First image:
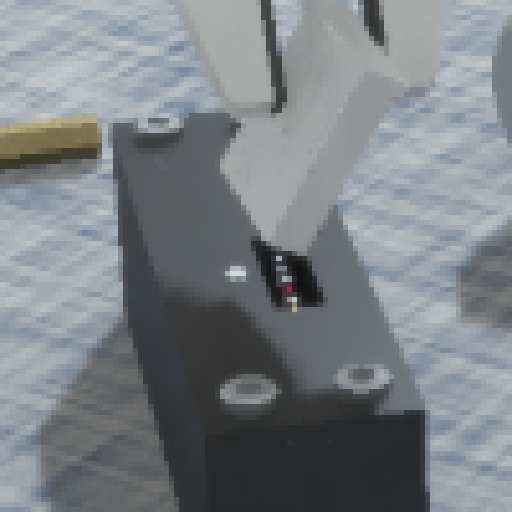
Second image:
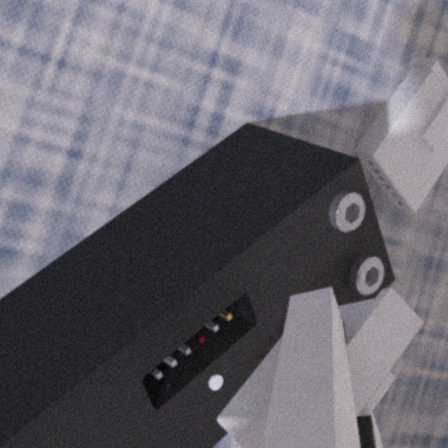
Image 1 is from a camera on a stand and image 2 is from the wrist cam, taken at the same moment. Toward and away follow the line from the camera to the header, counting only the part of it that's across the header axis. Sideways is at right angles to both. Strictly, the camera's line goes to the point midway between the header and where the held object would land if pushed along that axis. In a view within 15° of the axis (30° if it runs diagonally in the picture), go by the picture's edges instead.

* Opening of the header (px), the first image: [287, 270]
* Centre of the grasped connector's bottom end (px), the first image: [260, 211]
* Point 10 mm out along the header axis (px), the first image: [283, 188]
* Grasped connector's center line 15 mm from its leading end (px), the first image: [325, 94]
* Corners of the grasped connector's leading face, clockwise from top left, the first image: [217, 166], [255, 179], [305, 259], [265, 245]
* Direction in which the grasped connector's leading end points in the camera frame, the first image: [-0.49, 0.82, 0.29]
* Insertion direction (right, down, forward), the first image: [0.00, 0.89, 0.46]
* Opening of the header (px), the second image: [202, 349]
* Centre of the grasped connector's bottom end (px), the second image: [272, 378]
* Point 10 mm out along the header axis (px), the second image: [250, 380]
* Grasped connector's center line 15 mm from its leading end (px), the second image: [328, 373]
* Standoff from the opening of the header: 9.1 mm
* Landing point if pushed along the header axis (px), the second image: [228, 351]
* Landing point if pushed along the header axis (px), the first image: [264, 287]
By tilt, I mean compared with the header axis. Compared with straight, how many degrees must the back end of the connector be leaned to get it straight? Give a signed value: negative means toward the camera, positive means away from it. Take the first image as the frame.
-4°
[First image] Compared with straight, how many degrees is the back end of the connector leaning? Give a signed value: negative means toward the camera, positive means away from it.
+4°
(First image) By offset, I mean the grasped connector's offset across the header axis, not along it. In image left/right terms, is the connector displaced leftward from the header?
Yes
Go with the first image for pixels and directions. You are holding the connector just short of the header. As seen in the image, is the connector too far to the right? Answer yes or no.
No
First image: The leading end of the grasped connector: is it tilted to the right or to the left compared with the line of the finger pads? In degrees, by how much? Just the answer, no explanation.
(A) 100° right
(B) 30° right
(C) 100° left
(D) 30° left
D
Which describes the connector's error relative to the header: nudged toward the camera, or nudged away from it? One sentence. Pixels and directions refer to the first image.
It's nudged toward the camera.
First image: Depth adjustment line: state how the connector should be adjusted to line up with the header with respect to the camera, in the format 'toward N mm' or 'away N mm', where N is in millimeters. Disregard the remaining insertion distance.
away 3.8 mm
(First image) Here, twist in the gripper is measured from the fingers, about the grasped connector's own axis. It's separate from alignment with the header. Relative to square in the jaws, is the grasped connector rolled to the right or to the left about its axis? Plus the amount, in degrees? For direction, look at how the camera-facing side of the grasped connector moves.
9° right
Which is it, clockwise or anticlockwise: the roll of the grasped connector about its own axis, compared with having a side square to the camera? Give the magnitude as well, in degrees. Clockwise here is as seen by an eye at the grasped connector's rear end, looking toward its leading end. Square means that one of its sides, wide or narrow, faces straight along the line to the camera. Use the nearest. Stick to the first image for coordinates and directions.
29° anticlockwise
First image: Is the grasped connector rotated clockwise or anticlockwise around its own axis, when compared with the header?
Anticlockwise
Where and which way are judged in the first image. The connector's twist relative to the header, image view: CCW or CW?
CCW
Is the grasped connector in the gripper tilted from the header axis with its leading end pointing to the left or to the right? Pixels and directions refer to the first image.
Left
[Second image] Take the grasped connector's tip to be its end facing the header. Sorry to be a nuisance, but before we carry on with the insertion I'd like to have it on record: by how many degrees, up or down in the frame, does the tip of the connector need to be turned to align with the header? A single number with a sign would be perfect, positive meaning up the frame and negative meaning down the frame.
+14°
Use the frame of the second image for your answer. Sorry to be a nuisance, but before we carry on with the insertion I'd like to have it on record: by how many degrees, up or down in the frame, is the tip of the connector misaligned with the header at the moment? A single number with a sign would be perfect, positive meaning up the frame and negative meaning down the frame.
-14°
